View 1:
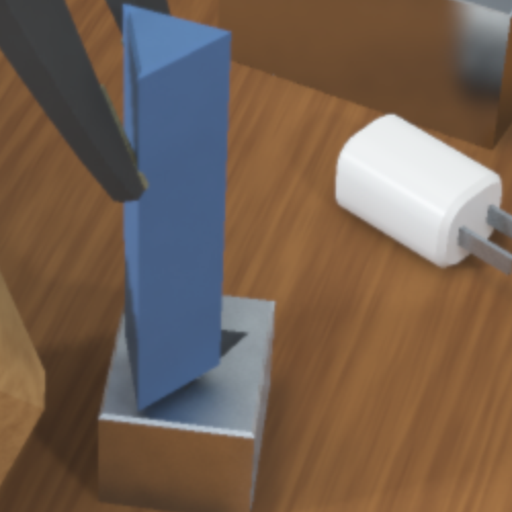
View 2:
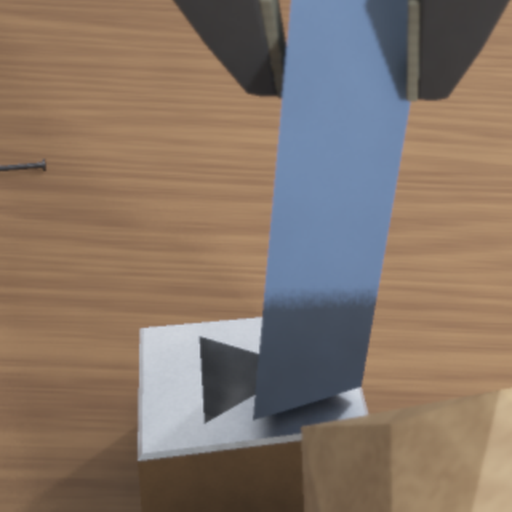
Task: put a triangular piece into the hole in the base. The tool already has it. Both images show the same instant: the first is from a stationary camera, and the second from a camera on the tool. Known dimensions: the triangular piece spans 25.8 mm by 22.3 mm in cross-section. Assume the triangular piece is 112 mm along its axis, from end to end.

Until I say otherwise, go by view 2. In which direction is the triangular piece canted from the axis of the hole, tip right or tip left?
left

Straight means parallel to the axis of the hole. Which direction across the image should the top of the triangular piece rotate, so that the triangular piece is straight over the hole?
Left

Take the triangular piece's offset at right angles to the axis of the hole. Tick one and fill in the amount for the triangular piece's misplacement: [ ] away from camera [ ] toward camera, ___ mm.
Toward camera, 5.1 mm

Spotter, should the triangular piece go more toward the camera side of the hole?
No

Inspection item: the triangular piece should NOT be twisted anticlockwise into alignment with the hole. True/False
False

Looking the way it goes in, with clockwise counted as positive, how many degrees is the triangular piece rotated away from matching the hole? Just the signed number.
+14
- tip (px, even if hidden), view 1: (160, 372)
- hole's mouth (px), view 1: (193, 347)
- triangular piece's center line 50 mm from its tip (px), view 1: (162, 232)
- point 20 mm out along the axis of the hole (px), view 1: (195, 290)
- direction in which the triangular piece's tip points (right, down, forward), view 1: [0.06, 0.74, 0.67]
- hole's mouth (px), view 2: (236, 373)
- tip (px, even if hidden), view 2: (294, 382)
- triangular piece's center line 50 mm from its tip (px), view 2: (317, 199)
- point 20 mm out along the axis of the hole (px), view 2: (236, 307)
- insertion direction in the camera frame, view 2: [-0.10, 0.86, 0.51]
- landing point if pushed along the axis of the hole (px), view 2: (294, 389)
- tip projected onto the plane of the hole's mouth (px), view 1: (160, 378)

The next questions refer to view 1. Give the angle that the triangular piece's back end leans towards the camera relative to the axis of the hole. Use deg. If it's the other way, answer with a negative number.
3
